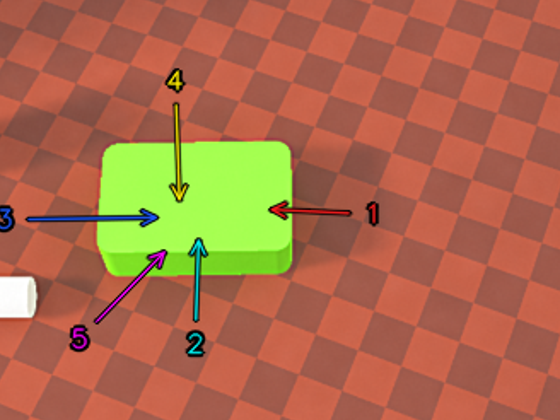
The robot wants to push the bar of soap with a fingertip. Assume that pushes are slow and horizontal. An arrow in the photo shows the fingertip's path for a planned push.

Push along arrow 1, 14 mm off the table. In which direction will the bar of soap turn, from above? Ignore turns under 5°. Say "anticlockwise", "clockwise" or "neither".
neither
